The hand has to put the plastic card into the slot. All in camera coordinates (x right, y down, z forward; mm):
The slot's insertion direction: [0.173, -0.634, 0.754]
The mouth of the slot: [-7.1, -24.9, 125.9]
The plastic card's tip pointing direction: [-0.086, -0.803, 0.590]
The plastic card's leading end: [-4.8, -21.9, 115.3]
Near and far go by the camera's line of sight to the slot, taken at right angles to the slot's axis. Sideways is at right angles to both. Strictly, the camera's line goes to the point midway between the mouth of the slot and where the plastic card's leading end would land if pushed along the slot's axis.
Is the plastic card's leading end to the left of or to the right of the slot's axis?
Right

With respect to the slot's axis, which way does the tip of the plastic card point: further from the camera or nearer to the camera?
Nearer

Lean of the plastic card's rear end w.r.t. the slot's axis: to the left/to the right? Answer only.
Right

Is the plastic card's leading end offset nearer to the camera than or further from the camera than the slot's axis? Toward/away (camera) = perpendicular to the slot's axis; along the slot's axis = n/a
Nearer
